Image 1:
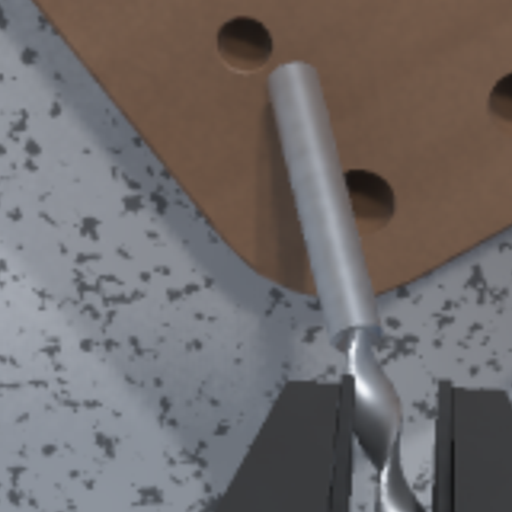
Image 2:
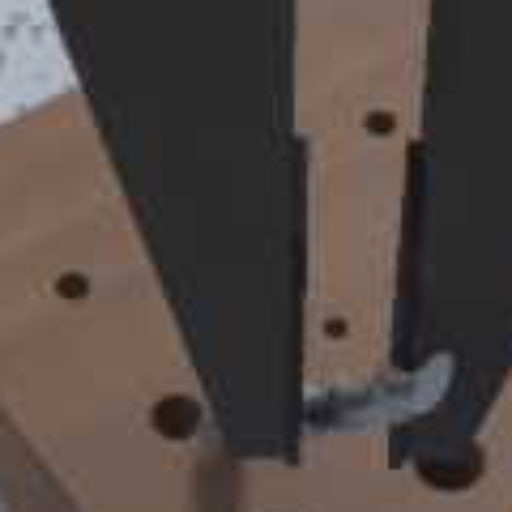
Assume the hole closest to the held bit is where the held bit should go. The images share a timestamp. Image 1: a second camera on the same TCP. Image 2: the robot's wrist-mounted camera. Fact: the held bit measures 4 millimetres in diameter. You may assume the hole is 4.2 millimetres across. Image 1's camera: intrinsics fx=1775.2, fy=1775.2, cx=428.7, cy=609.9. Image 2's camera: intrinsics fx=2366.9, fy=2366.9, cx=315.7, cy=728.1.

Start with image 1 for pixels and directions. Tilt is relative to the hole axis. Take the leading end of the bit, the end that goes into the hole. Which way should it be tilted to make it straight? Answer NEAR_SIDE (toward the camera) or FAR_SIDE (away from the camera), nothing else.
FAR_SIDE
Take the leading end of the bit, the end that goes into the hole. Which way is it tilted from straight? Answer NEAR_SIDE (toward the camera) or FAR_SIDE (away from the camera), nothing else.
NEAR_SIDE
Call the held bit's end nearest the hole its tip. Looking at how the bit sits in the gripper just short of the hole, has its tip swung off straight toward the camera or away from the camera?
Its tip has swung 28° toward the camera.
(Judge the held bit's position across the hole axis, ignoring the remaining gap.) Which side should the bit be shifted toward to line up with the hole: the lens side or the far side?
the lens side
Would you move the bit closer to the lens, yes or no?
Yes
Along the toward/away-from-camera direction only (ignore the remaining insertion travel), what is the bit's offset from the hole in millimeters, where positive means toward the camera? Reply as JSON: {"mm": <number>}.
{"mm": -1}
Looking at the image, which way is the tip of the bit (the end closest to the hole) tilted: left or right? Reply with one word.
left
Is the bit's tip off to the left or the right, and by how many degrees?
The left, 20°
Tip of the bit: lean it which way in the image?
Right
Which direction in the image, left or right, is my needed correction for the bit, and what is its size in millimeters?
Left, 4 mm
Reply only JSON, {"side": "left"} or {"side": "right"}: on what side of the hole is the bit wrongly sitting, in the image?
{"side": "right"}
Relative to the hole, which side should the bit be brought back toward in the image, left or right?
Left
